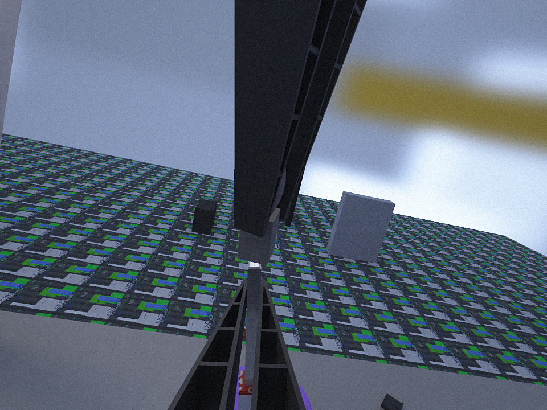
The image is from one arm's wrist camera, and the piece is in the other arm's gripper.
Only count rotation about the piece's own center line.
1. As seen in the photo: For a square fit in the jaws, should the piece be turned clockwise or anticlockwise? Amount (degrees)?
Clockwise, 12 degrees
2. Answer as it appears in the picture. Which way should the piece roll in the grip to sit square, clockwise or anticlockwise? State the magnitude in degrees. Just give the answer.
Clockwise, 12 degrees
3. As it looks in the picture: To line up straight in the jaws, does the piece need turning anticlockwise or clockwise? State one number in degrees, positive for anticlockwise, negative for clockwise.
-12
